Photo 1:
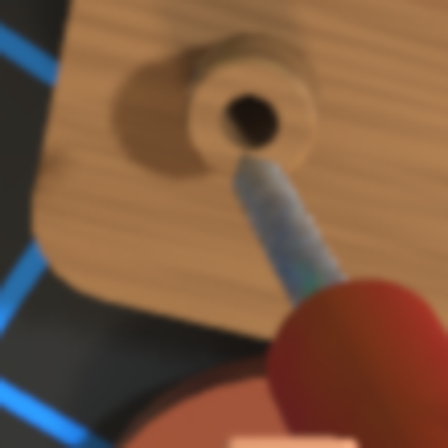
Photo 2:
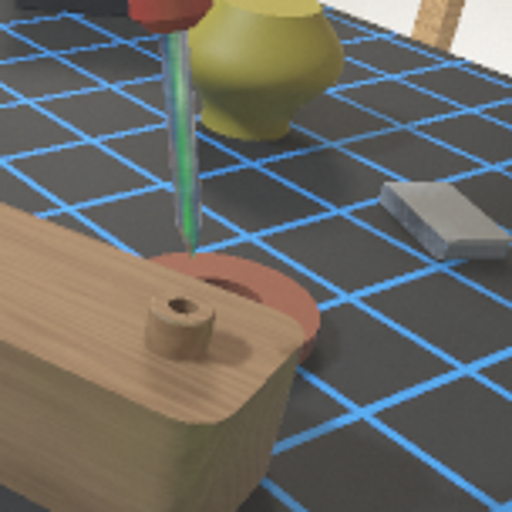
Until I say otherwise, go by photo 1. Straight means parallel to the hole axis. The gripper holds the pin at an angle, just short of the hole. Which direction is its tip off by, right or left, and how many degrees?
Left, 14.6 degrees
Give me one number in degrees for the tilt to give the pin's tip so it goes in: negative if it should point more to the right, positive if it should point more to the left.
-14.6°
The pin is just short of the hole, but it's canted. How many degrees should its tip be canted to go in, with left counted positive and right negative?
-14.6°
